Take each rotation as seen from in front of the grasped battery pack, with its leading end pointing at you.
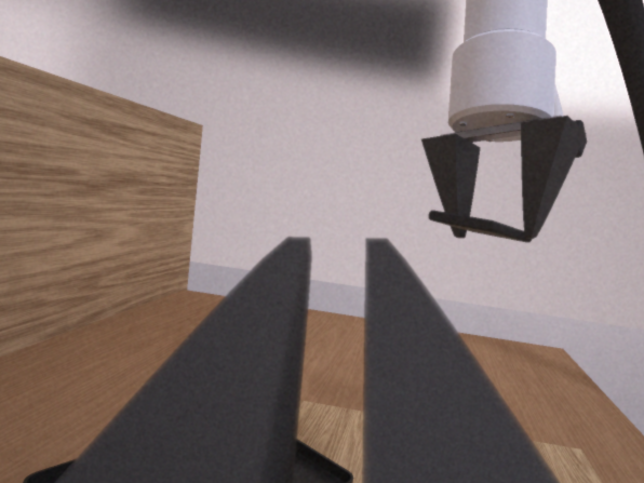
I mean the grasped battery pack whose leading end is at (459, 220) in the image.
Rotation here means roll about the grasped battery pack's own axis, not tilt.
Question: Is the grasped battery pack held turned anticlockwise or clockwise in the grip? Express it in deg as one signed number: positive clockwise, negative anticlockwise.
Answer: 10

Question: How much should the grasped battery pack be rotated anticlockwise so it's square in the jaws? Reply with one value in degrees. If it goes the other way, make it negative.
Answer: 10
